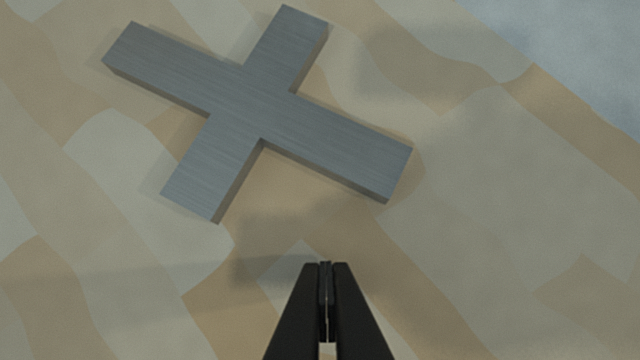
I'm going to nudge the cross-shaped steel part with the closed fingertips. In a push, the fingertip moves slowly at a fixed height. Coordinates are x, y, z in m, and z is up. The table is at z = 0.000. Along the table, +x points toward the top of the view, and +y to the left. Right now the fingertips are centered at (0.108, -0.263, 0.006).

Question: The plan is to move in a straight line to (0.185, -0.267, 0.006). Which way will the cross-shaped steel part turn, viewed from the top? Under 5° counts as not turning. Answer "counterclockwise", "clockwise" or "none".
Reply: counterclockwise

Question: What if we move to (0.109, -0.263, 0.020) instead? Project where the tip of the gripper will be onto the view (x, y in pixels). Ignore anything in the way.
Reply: (325, 272)

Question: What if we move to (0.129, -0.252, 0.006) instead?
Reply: (298, 220)
